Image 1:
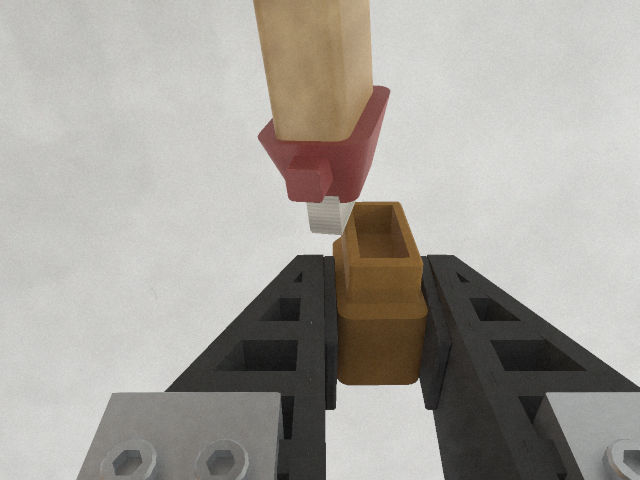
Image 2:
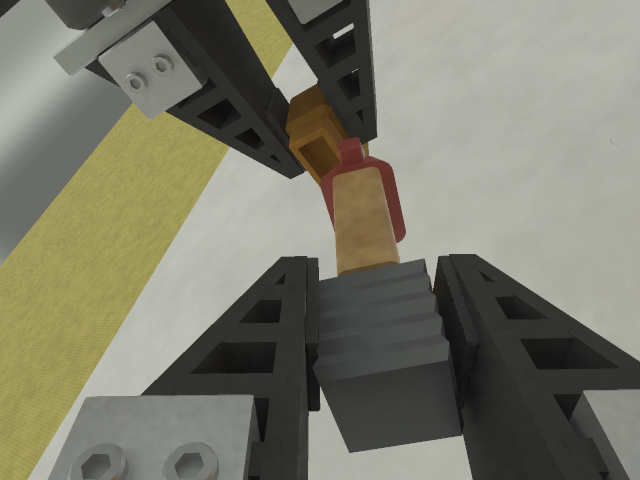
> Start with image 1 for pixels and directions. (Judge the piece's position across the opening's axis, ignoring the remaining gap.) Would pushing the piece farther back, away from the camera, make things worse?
Yes

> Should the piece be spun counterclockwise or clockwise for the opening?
Counterclockwise

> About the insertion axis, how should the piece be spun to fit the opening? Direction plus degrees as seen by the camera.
CCW 17°

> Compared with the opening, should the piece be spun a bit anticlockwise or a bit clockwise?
anticlockwise

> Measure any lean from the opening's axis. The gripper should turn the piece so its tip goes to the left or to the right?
So the tip goes to the left.

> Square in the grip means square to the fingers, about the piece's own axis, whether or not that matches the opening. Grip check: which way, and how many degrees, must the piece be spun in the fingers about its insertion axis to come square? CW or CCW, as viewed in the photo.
CW 15°

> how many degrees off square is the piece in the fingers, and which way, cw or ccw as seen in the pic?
15° ccw

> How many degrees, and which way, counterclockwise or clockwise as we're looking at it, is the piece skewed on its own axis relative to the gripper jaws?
15 degrees counterclockwise

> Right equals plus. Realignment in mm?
6.7 mm

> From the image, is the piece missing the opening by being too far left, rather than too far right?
Yes

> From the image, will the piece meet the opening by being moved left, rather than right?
No

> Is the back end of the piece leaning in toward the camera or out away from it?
toward

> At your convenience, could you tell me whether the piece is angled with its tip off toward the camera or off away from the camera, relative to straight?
Away
